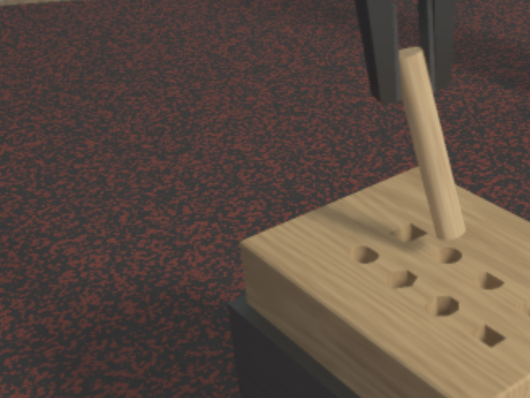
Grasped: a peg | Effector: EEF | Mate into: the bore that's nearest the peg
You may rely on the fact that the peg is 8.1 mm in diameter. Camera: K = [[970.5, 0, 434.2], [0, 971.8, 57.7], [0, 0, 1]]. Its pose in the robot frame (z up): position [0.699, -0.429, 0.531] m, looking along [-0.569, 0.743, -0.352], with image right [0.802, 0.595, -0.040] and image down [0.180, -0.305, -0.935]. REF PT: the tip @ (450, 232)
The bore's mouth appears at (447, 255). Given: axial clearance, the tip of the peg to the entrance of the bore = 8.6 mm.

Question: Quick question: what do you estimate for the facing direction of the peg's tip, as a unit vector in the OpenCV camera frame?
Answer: [0.22, 0.93, 0.28]

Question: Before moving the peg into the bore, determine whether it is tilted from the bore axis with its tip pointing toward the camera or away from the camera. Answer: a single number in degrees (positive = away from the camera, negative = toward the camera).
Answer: -4

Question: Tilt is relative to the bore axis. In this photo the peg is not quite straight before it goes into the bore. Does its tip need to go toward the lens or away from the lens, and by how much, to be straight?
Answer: Away from the lens, 4°

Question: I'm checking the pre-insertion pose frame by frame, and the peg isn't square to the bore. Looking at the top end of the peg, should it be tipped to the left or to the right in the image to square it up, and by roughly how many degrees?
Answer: To the right, about 11°

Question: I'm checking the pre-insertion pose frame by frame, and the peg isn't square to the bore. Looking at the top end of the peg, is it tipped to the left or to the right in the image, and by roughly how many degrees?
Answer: To the left, about 11°

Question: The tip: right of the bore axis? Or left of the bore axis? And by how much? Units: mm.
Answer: Right, 1.3 mm

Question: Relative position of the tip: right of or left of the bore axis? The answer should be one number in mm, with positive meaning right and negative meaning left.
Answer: +1.3

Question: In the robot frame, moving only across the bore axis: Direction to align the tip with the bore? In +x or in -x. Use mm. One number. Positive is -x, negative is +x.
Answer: +2.4

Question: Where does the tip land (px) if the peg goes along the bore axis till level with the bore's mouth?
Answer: (451, 259)

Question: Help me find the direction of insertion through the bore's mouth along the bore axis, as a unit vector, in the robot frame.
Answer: [0.00, 0.00, -1.00]

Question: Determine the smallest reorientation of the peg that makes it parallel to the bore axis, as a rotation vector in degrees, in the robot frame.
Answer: [-3, 11, 0]

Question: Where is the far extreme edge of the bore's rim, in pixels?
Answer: (446, 247)

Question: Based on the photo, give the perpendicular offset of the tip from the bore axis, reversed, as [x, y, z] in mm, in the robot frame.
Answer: [-2.4, 1.0, 0.0]

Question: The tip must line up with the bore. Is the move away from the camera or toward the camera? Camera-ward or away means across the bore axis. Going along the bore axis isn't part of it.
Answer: Away

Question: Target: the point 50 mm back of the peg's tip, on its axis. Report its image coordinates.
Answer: (408, 61)
